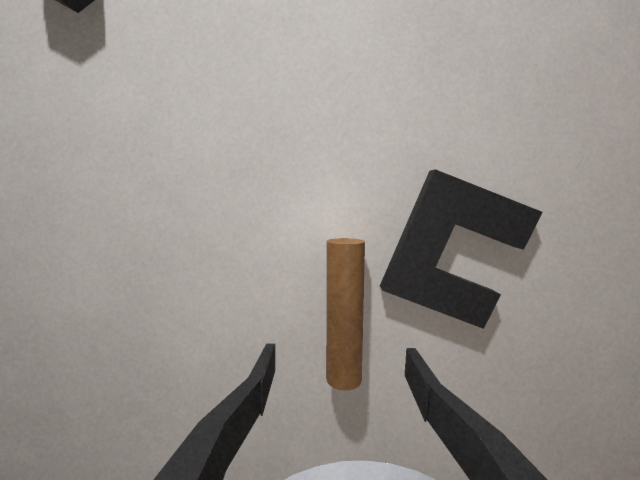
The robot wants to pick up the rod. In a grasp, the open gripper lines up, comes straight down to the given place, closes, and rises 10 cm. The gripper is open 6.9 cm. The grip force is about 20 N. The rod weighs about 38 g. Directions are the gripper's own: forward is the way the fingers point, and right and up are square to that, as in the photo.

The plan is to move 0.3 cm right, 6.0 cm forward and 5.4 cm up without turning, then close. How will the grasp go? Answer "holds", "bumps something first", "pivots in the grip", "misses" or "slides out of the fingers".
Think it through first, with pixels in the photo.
Open fingertips: [293, 240] and [390, 243]
Their height above the table: 1.5 cm
Way in: clear.
The fingers overlap it by 1.2 cm from their tips.
Width at the pads: 2.7 cm
Once gripped, the pads press on it about 5° from head-on.
Weight: about 38 g
Center of mass: [344, 312], 5.1 cm horizontally from the middle of where it's gripped
The pads can hold that.
Answer: holds

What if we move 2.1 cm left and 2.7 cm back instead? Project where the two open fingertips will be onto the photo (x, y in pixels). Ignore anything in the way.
[218, 389] and [374, 395]

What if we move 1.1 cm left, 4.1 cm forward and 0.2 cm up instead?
[270, 320] and [372, 323]
